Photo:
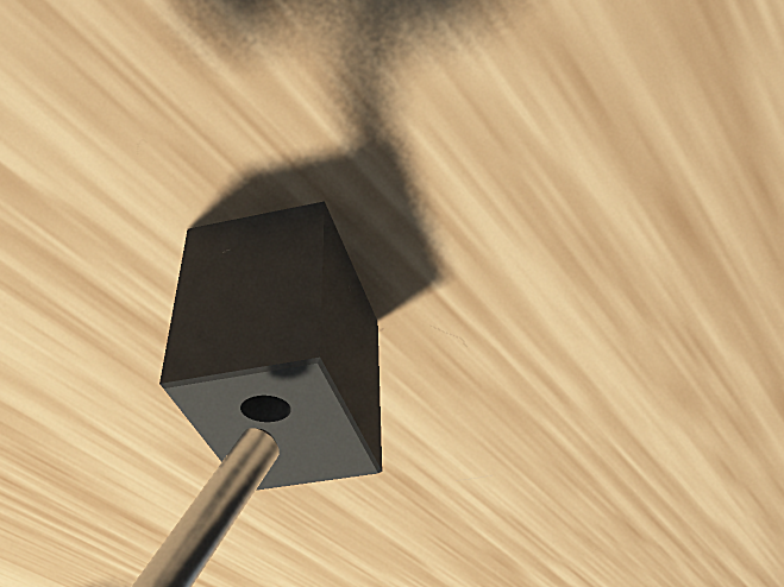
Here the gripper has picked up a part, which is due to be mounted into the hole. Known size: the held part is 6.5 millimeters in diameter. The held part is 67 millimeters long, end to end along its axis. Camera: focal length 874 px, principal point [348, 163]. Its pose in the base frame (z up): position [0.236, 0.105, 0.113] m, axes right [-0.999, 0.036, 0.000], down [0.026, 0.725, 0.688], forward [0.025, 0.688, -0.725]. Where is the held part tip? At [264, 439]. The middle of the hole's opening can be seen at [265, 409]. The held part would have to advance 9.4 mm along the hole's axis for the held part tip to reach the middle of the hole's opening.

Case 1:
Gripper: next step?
Swing the part's back end 26 degrees right and 10 degrees away from the camera, pivoting on its tip. Move the part 7.0 mm away from the camera. Then slide it straight in.
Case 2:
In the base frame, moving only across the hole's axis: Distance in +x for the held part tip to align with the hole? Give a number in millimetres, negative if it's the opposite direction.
+1.1
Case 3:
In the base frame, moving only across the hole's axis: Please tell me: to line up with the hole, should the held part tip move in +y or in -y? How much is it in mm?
+y, 6.9 mm
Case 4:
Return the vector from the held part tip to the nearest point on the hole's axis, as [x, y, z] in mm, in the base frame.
[1.1, 6.9, 0.0]
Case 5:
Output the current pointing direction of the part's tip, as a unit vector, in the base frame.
[-0.41, 0.22, -0.89]
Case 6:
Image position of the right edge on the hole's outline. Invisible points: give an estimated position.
[290, 410]
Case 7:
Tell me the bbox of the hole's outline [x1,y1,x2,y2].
[240, 395, 290, 422]
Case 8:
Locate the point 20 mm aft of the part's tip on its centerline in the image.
[192, 542]
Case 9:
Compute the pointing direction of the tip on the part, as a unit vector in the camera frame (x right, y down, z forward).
[0.42, -0.46, 0.78]
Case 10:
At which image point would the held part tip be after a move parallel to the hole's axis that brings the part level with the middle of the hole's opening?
[268, 386]
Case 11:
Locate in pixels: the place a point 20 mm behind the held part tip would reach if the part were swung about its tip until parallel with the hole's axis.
[254, 571]
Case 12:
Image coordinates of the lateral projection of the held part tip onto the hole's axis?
[261, 461]
